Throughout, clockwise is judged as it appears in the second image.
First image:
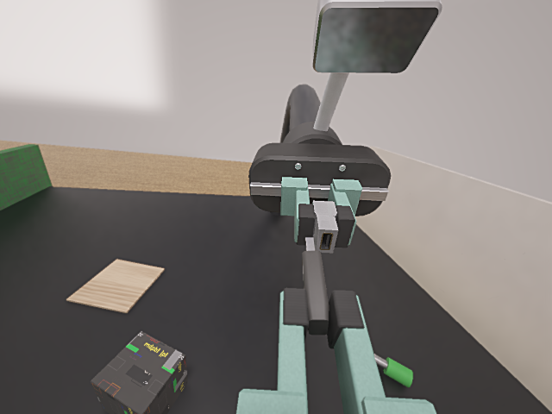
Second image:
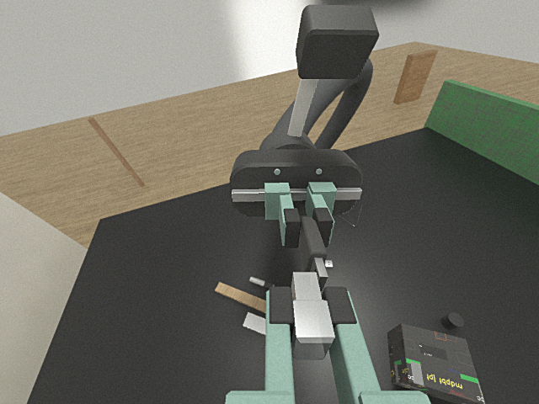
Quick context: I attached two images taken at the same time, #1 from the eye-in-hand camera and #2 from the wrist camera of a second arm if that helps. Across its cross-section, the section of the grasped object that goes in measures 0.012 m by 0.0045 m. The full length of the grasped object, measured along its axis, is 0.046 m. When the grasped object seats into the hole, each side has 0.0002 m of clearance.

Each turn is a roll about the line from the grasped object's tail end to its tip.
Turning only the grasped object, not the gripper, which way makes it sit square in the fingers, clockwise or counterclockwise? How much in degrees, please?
Counterclockwise, 6 degrees
